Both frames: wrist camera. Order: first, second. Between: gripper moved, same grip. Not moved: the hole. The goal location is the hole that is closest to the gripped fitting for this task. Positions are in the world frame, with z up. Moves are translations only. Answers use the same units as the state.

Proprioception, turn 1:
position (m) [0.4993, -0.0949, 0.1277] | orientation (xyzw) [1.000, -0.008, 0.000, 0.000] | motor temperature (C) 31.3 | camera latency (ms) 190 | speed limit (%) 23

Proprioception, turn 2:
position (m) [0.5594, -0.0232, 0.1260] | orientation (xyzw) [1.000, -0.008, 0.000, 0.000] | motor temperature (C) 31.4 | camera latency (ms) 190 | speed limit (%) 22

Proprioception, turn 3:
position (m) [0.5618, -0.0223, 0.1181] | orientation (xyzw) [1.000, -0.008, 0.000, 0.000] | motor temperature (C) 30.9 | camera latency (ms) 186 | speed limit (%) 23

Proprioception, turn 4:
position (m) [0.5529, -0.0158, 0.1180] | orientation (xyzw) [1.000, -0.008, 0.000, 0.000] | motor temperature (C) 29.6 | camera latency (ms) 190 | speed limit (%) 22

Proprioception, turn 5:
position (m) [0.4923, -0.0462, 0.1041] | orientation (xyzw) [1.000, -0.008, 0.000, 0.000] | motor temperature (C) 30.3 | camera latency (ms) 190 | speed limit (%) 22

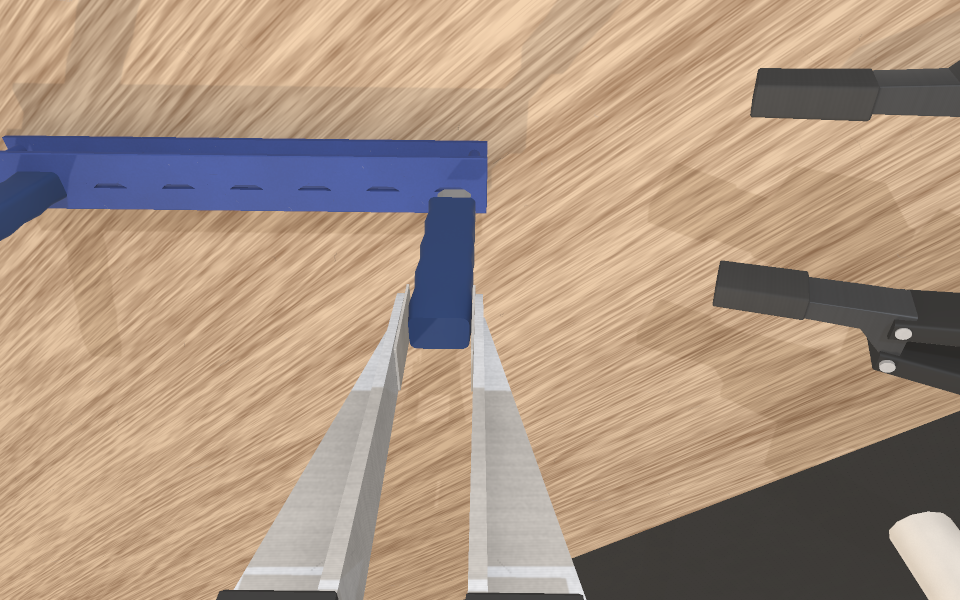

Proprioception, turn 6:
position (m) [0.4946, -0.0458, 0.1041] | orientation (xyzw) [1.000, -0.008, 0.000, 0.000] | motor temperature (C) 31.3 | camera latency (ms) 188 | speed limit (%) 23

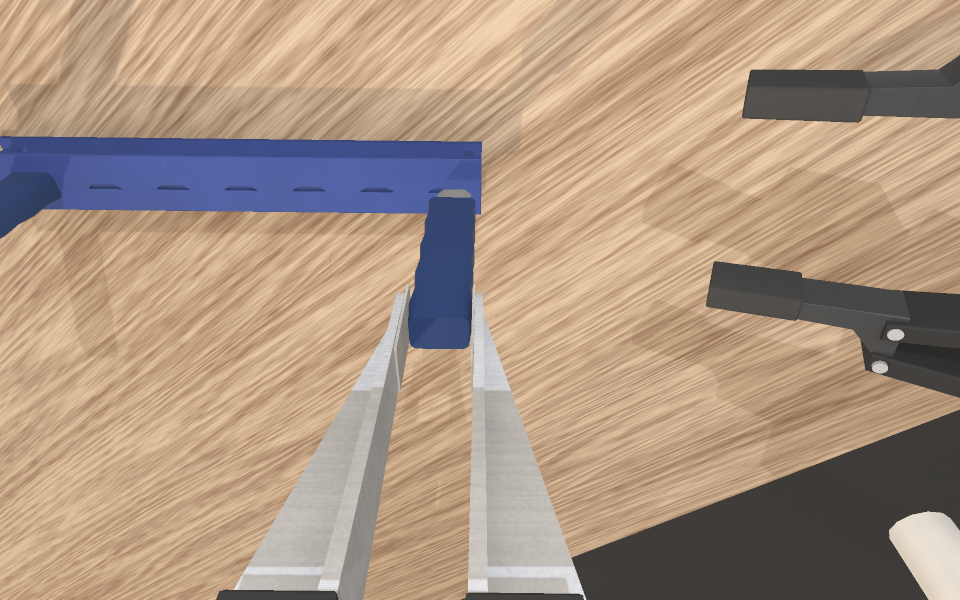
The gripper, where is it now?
[0.4946, -0.0458, 0.1041]

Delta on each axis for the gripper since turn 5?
[0.0023, 0.0004, 0.0000]
